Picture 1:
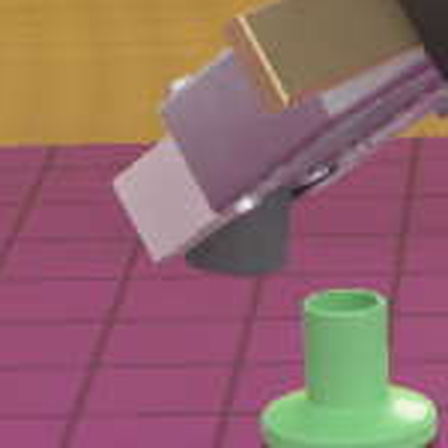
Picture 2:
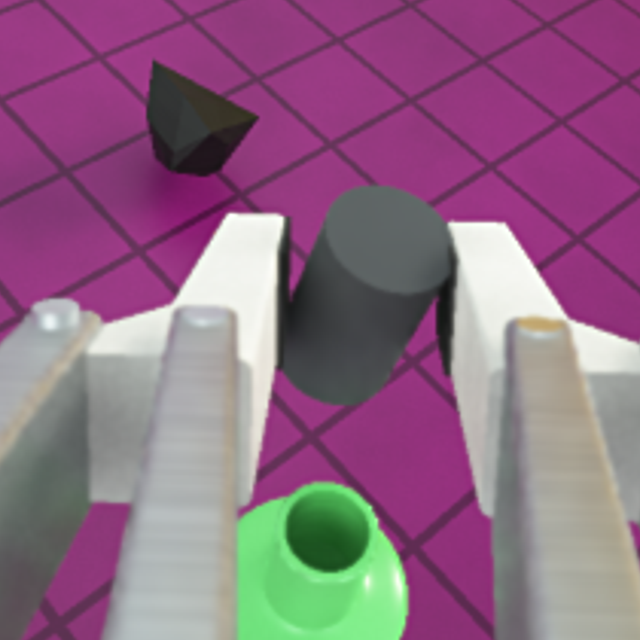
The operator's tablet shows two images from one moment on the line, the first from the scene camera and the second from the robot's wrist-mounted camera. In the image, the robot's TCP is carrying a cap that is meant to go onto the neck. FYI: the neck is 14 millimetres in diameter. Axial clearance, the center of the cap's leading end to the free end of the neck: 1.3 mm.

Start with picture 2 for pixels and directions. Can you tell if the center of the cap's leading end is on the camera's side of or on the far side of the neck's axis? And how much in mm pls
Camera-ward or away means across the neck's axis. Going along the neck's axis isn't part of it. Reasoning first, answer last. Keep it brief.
Picture 2: leading end at (332, 353), neck at (327, 530)
Picture 1: leading end at (235, 263), neck at (343, 301)
Let g be the gap along the axis, d the offset away from picture 2's camera, and s the offset to the right in picture 2
s ≈ -6.1 mm
In picture 2 it looks 24.0 mm out along the axis: 0.44 g + 0.9 d + 0.04 s = 24.0
In picture 1 it looks 7.3 mm out along the axis: 0.95 g + 0.27 d + 0.15 s = 7.3
Solving: g = 1.2 mm, d = 26.4 mm
Answer: Far side, 26.4 mm
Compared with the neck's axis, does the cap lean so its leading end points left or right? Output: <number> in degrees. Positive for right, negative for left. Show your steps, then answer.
Leading end at (332, 353)
20 mm back along its center line: (372, 274)
If it were straight, that would be at (353, 271)
The difference has a component of 18.8 px right
At about 7.39 px/mm, that's 18.8 / 7.39 = 2.5 mm
Its top leans asin(2.5 / 20) = 7° that way, so its leading end points left
Answer: -7
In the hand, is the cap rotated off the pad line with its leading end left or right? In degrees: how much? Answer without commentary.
Left, 15 degrees
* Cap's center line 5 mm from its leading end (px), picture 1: (237, 235)
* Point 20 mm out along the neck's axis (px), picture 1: (339, 187)
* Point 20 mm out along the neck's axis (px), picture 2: (350, 457)
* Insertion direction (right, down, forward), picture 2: [-0.14, 0.67, 0.73]
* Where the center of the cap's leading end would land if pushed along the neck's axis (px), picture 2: (331, 358)
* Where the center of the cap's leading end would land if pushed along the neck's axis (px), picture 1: (236, 270)
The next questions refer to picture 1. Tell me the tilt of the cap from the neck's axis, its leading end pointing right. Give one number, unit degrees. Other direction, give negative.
-6
